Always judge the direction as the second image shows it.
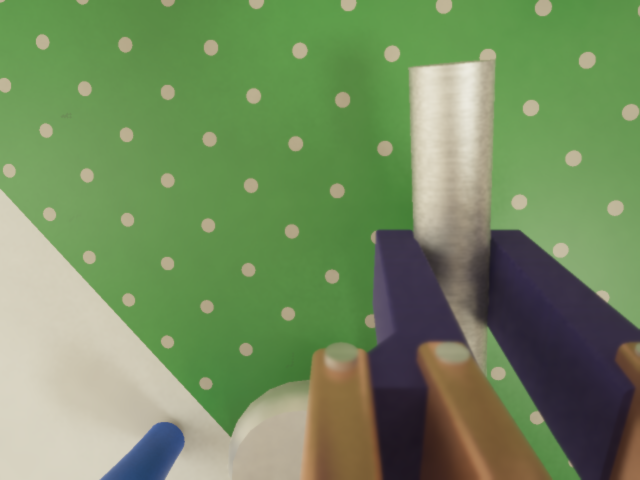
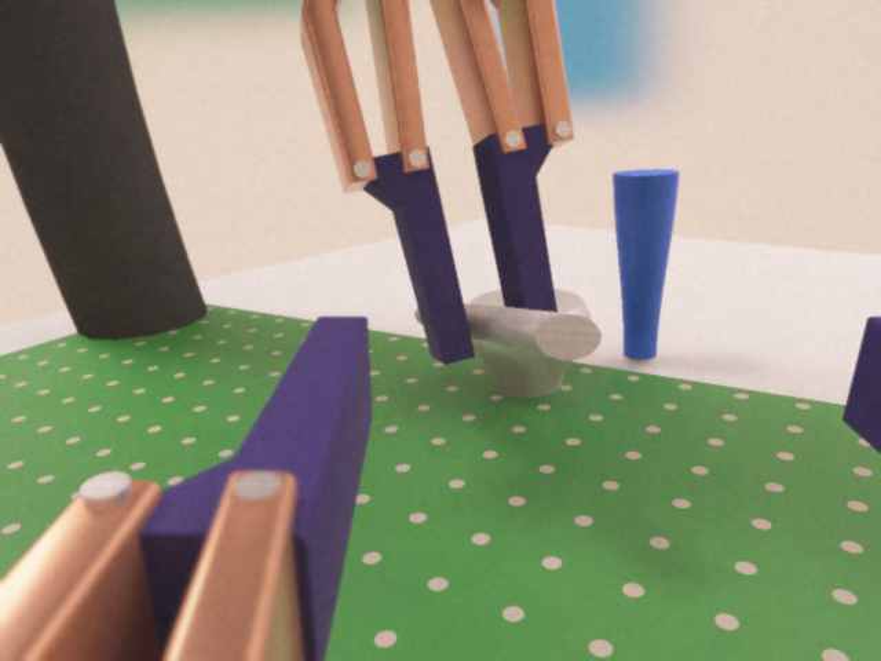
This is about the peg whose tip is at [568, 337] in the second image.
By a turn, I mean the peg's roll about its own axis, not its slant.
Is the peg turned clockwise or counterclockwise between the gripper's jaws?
clockwise
